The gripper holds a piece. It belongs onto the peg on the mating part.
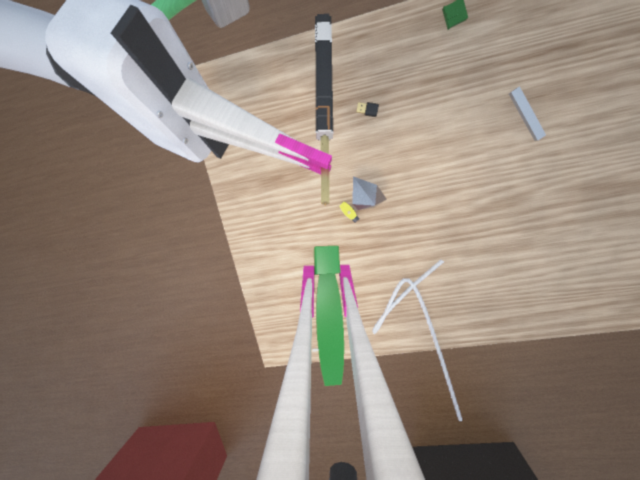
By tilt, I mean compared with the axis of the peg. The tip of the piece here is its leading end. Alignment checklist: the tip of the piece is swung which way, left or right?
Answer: left
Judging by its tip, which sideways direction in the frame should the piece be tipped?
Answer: Right
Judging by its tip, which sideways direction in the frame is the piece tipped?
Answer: Left
